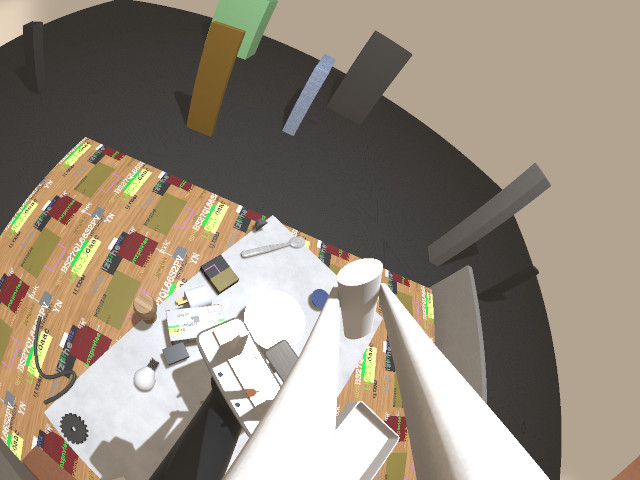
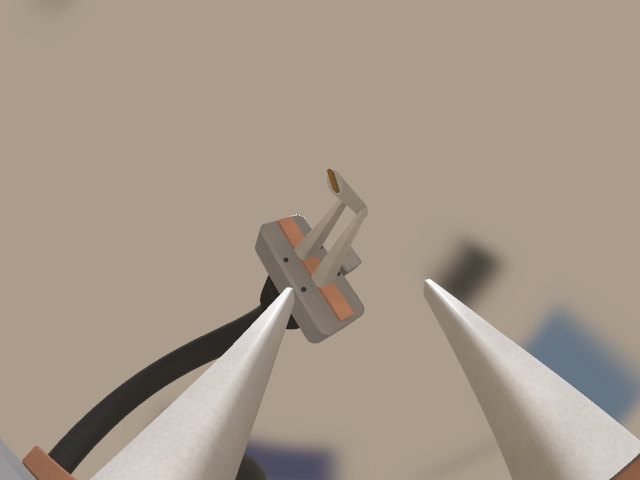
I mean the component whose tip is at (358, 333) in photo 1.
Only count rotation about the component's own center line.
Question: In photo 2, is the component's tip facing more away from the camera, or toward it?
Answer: Toward
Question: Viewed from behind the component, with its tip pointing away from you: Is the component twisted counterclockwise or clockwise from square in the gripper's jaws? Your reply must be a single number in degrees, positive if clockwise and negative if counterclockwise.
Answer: -19
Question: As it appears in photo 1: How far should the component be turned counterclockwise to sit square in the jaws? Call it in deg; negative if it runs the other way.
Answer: -19
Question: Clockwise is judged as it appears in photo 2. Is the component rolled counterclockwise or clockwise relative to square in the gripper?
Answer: Clockwise
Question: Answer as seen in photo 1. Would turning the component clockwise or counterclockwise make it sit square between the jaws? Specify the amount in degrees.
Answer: Clockwise, 19 degrees
